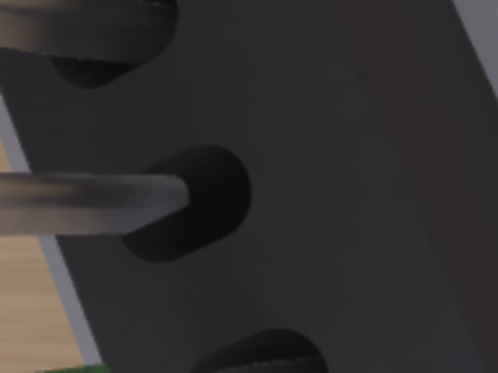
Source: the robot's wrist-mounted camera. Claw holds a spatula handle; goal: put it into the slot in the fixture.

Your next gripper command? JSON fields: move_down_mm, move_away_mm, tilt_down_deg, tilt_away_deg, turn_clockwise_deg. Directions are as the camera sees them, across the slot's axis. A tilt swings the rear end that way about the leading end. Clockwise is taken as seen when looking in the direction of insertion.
{"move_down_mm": 0.0, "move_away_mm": -1.9, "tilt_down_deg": 0, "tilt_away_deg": 0, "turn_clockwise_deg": 0}
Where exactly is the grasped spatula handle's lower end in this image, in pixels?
[165, 204]
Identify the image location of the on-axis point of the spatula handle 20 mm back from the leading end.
[70, 205]
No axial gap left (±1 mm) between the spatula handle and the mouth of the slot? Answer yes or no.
Yes
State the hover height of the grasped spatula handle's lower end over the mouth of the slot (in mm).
0.2 mm
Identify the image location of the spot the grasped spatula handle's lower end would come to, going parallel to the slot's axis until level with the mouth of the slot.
[166, 204]
